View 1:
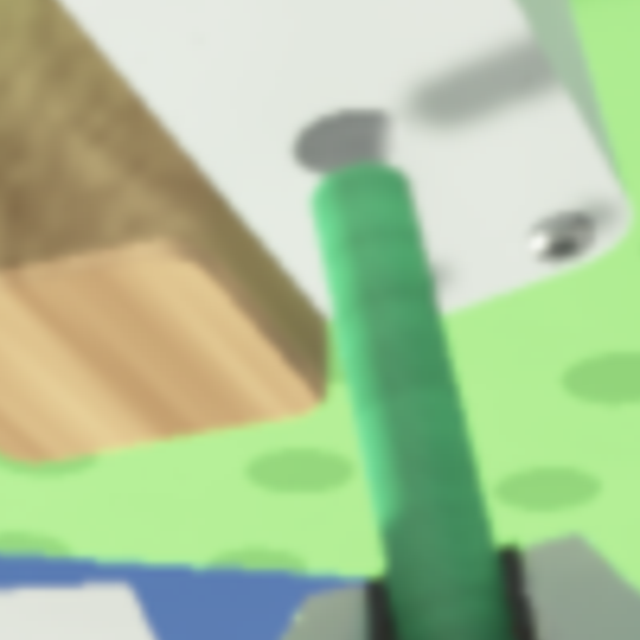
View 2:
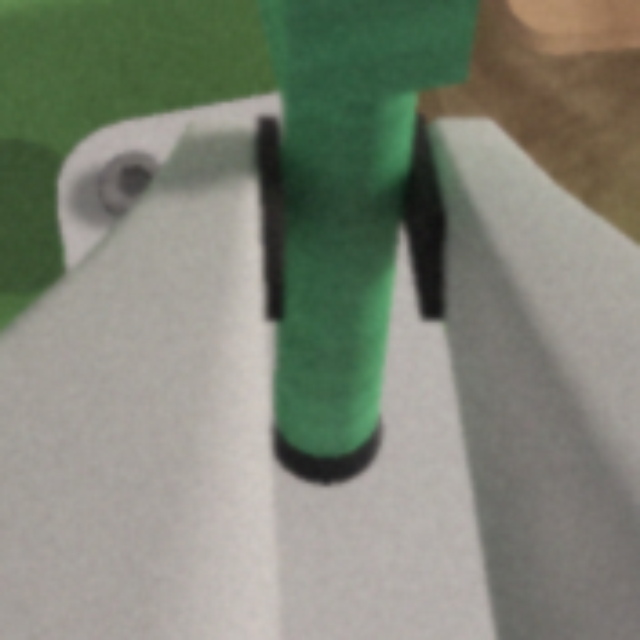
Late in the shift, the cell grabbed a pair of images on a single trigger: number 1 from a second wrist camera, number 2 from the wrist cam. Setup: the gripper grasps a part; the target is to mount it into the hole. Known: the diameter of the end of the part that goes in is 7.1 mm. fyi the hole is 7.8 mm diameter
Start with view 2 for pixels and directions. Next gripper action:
It's lined up and straight, so slide it straight in.
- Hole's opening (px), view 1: [348, 142]
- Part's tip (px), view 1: [360, 194]
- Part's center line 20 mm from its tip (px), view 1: [417, 452]
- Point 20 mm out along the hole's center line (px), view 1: [403, 393]
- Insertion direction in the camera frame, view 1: [-0.19, -0.82, 0.53]
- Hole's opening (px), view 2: [324, 428]
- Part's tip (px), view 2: [326, 404]
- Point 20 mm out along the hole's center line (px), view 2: [334, 305]
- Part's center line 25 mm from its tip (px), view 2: [338, 238]
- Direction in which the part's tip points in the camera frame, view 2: [-0.01, 0.57, 0.82]
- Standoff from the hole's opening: 4.4 mm
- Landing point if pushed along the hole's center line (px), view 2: [324, 429]
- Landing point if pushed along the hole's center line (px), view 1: [348, 142]
